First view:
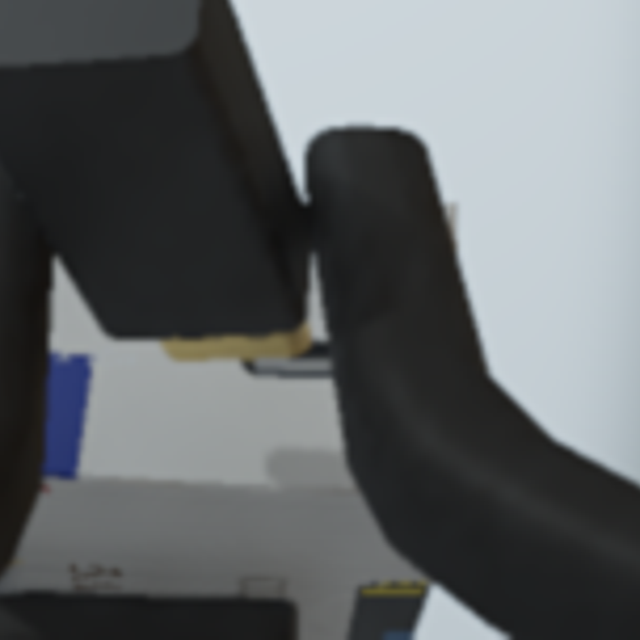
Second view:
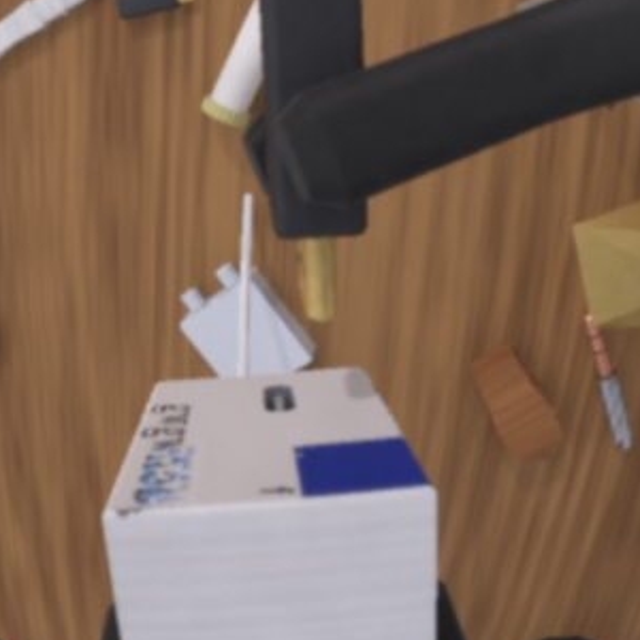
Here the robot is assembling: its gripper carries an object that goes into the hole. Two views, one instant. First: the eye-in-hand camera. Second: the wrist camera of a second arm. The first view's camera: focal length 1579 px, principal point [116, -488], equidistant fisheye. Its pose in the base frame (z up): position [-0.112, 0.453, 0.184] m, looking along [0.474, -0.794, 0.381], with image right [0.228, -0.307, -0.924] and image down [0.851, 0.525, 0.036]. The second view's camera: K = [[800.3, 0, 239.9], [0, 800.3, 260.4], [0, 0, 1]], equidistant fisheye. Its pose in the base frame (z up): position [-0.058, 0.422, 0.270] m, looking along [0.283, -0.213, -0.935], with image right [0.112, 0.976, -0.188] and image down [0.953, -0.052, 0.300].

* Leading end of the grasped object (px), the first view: [237, 341]
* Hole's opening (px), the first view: [311, 359]
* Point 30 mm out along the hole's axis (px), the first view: [332, 66]
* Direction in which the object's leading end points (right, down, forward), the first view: [0.26, 0.82, 0.51]
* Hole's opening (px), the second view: [278, 397]
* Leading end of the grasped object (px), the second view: [318, 302]
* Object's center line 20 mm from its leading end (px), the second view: [309, 56]
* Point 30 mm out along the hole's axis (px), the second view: [253, 57]
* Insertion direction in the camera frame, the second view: [0.08, 0.99, 0.11]
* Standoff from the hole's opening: 9.1 mm
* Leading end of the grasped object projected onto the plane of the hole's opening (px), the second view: [324, 408]
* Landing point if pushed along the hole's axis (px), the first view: [237, 409]
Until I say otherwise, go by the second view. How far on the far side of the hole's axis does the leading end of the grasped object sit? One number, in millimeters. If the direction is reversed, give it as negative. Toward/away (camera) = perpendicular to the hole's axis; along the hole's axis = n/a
-4.0
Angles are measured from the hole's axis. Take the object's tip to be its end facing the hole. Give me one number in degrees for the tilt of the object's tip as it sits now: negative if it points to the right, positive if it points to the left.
+2°
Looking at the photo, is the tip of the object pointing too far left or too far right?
It's pointing too far left.
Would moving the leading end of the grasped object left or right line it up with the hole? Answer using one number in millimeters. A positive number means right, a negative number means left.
-3.9
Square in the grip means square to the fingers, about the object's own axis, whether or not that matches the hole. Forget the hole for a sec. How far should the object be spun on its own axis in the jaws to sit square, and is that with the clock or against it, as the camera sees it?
7 degrees against the clock
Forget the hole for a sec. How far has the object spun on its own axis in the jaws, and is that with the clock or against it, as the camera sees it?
7 degrees with the clock
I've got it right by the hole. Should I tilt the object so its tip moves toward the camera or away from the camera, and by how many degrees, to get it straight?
Tip toward the camera, 12°
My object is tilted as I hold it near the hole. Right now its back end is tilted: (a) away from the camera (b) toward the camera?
b
